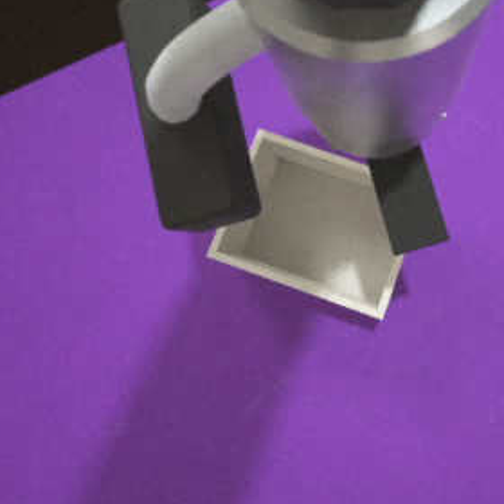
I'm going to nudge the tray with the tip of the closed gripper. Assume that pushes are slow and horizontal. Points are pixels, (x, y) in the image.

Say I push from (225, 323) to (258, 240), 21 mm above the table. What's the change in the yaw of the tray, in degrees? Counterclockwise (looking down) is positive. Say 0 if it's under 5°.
-26
